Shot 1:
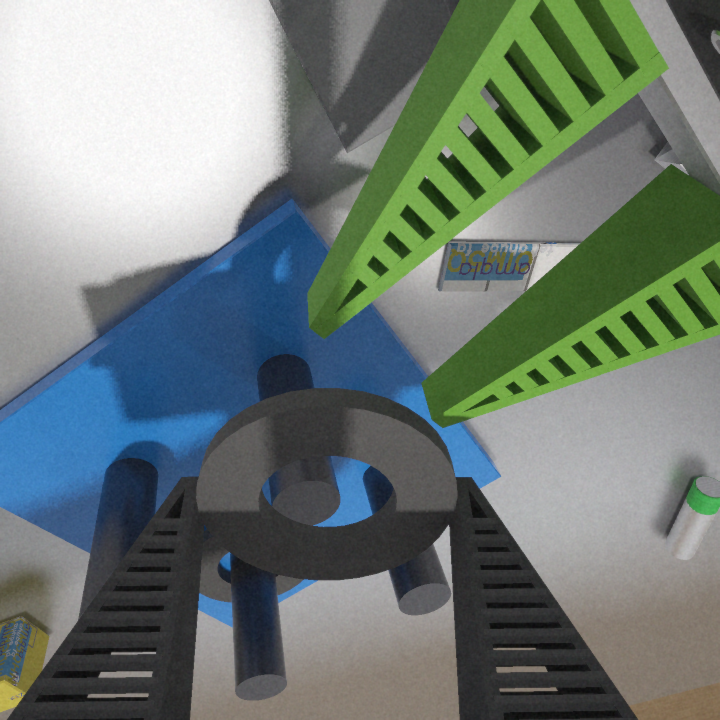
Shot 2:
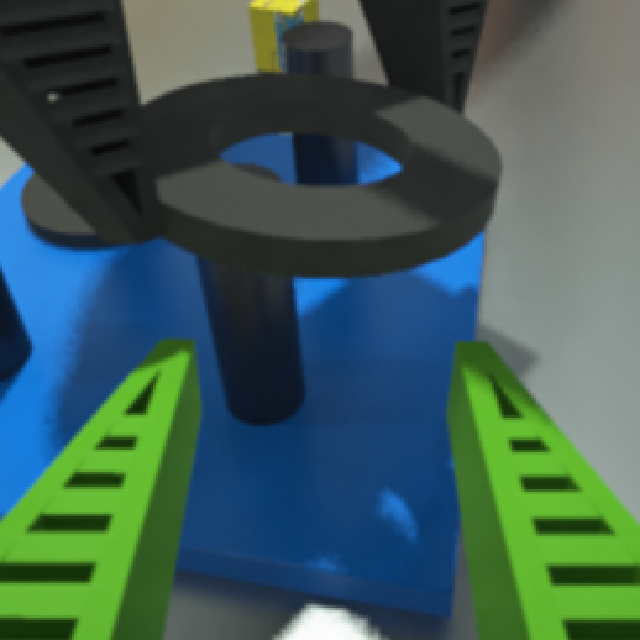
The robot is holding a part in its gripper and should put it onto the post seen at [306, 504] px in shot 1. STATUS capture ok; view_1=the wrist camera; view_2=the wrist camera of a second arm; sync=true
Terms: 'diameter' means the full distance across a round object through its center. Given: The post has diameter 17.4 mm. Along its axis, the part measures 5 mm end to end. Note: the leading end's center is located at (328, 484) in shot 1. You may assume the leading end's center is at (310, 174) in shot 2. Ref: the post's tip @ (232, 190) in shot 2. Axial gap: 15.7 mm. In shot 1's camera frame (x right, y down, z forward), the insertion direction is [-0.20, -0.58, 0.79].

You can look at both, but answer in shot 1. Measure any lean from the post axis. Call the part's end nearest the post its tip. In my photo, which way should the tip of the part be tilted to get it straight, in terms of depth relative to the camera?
Toward the camera
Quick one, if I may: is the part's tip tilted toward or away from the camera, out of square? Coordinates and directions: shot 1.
Away
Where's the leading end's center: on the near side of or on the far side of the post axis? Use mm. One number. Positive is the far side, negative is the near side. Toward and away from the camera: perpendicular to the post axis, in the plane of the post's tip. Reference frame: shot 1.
-24
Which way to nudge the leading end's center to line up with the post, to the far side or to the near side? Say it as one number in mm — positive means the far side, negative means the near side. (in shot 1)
24
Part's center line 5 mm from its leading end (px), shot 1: (327, 503)
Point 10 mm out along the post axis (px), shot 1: (312, 537)
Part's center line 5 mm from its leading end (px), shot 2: (312, 141)
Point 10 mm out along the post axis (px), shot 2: (224, 140)
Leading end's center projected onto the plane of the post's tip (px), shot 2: (317, 260)
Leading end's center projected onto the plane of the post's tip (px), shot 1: (316, 431)
